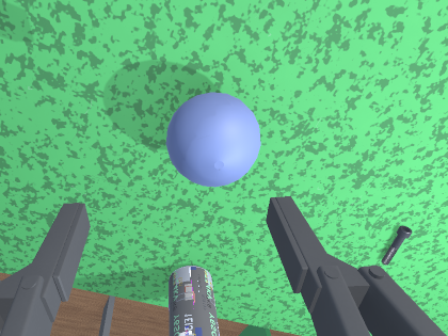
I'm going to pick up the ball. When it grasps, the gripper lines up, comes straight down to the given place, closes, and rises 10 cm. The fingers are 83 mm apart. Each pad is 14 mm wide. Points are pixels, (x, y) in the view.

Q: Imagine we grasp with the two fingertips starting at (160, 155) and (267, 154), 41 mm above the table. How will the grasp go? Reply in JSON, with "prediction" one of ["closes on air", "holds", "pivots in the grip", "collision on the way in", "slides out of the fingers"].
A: {"prediction": "holds"}
